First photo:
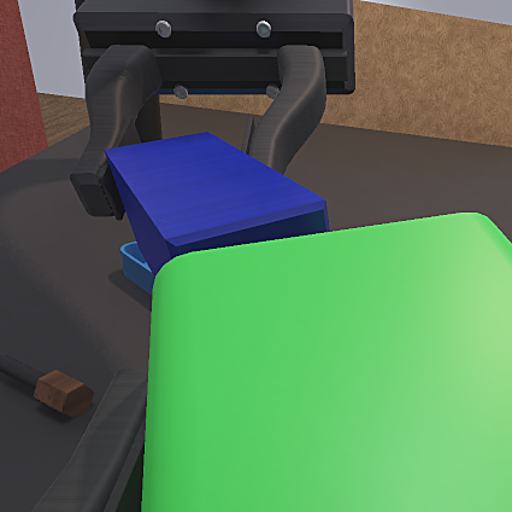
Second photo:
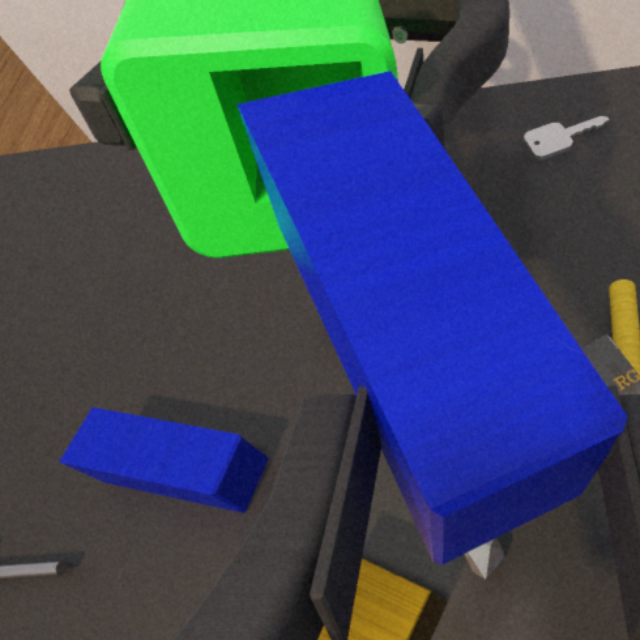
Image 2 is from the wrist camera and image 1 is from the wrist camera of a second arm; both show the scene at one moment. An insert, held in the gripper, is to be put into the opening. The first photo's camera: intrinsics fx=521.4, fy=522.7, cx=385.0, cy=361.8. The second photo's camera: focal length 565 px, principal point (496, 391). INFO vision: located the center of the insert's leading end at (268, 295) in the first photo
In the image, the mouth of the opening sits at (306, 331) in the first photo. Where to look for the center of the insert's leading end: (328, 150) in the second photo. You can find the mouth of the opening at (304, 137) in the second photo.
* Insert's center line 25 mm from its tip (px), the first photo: (227, 250)
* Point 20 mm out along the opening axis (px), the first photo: (288, 267)
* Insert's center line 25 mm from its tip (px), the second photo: (377, 238)
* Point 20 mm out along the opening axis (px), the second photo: (307, 192)
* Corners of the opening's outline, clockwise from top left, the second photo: (208, 71), (361, 60), (380, 189), (255, 203)
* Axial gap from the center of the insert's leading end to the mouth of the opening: 0.0093 m
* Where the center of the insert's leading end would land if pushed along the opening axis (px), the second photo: (325, 126)
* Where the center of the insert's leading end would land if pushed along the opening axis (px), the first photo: (276, 328)
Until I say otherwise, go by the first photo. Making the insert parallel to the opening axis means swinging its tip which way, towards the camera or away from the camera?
Away
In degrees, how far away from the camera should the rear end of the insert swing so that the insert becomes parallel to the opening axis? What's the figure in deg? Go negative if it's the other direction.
-8.5
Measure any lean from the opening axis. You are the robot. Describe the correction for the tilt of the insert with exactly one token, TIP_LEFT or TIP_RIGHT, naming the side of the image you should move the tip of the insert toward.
TIP_LEFT
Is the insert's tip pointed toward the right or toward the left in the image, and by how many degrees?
Toward the right, 15.2°
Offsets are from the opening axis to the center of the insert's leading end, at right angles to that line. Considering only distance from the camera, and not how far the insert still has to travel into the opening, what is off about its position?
It is too close to the camera
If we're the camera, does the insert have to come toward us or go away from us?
away from us
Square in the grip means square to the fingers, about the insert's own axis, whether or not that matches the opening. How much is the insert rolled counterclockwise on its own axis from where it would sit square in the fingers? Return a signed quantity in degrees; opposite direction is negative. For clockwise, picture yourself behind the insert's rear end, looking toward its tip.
-4.6
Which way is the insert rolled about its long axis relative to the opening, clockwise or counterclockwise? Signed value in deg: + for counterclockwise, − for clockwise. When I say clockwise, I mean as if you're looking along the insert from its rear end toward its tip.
0.0
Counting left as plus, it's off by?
4.6 mm
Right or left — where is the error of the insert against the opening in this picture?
Left
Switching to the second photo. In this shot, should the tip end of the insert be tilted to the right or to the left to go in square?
It should be tilted to the right.
